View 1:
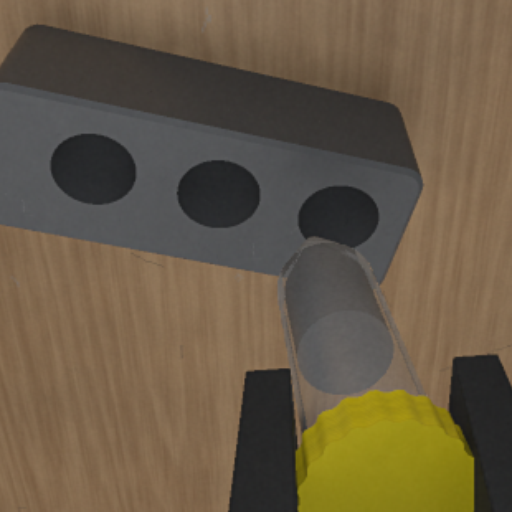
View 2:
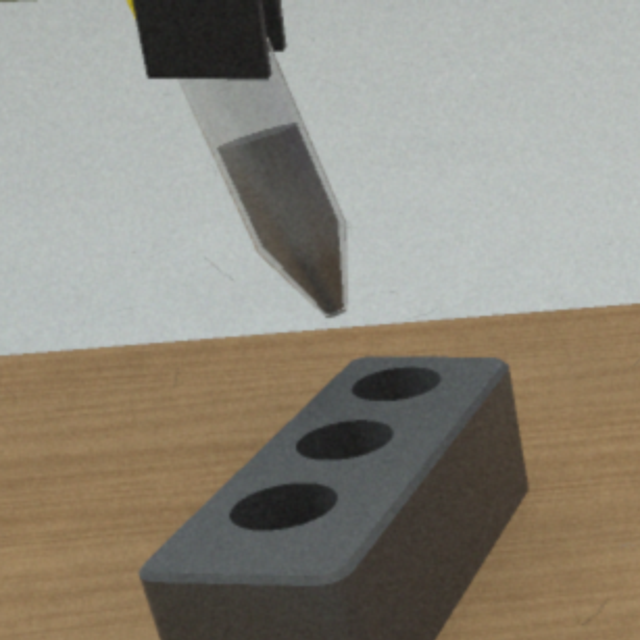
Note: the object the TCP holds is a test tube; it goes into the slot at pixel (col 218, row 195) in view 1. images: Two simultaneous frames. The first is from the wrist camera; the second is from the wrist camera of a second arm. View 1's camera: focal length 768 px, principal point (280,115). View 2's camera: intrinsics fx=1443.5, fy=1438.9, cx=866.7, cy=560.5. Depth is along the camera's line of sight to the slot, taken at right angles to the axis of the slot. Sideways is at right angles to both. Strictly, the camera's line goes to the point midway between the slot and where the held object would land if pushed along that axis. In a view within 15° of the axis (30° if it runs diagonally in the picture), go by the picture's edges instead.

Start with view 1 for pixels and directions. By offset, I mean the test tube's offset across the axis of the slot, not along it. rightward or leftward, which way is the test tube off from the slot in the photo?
rightward
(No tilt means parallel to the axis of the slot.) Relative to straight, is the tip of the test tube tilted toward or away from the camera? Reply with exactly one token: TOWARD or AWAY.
AWAY
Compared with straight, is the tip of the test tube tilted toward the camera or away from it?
The tip is tilted 12° away from the camera.
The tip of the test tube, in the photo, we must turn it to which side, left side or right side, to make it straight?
right
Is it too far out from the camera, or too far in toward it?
Too far in toward the camera, 0.7 mm.
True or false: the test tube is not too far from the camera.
True
